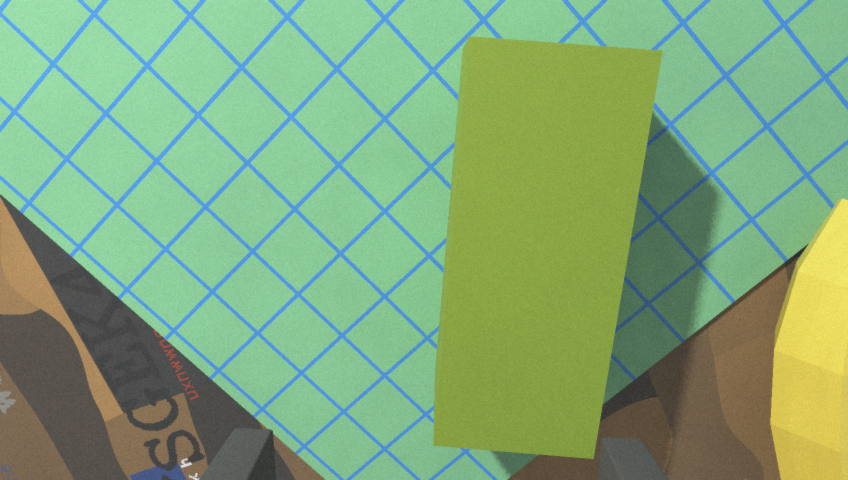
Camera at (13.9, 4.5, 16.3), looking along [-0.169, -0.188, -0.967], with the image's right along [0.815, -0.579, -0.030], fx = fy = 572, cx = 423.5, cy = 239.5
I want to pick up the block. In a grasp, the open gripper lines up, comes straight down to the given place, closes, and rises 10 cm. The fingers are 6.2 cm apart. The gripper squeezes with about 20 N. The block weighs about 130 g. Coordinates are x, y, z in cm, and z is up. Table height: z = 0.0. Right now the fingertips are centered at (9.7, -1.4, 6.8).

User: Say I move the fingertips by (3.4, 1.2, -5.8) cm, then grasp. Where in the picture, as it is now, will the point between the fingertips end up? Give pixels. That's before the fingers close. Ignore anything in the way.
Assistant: (511, 249)

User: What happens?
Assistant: It's held firmly, and lifts cleanly.

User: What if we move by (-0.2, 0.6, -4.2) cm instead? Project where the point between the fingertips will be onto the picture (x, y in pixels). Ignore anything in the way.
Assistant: (418, 359)
